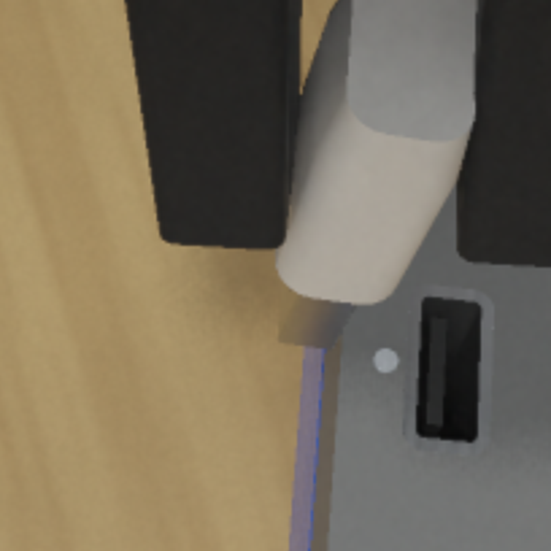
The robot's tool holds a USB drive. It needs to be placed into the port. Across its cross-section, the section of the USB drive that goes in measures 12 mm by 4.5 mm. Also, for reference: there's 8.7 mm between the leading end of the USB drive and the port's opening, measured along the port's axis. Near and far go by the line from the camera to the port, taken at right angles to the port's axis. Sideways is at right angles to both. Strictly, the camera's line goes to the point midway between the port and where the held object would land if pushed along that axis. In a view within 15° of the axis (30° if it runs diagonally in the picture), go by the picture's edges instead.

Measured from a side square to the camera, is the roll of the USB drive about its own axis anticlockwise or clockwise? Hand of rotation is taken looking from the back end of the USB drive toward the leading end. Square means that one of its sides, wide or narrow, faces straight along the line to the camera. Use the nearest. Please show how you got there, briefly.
Across its leading end, its midline runs from (282, 273) to (338, 281)
Square to the camera, that would run from (284, 266) to (336, 289)
So it's rolled about 18° anticlockwise
Answer: anticlockwise
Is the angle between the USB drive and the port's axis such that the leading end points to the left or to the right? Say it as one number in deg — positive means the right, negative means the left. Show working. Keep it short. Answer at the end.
Leading end at (310, 277)
30 mm back along its center line: (396, 85)
If it were straight, that would be at (368, 87)
The difference has a component of 24.9 px to the right
At about 15.85 px/mm, that's 24.9 / 15.85 = 1.6 mm
Its back end leans asin(1.6 / 30) = 3° that way, so its leading end points to the left
Answer: -3
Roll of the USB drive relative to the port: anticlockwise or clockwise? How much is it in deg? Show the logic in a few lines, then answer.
Across its leading end, its midline runs from (282, 273) to (338, 281)
Matched to the port, that would run from (282, 273) to (338, 281)
So it's rolled about 0°
Answer: 0°
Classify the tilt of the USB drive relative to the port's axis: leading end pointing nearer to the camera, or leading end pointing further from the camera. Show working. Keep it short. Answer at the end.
If it were straight, the USB drive would be seen about 25° from end-on
It's seen about 26° from end-on
Its back end leans 26 - 25 = 1° further from the camera, so its leading end points nearer to the camera
Answer: nearer
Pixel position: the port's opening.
(449, 368)
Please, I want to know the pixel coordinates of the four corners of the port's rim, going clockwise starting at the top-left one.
(421, 295), (481, 302), (477, 443), (415, 437)
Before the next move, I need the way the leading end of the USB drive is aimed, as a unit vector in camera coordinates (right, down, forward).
[-0.21, 0.40, 0.89]
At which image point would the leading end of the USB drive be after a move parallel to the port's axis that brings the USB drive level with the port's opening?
(297, 319)
